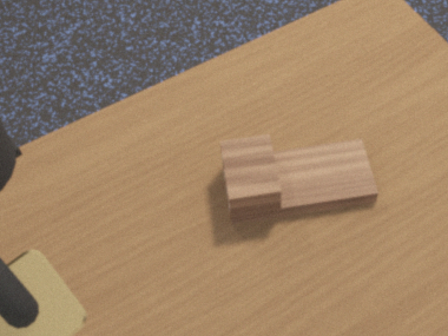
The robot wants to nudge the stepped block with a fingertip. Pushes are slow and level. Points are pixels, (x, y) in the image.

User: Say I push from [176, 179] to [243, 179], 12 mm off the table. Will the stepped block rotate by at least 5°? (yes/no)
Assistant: no
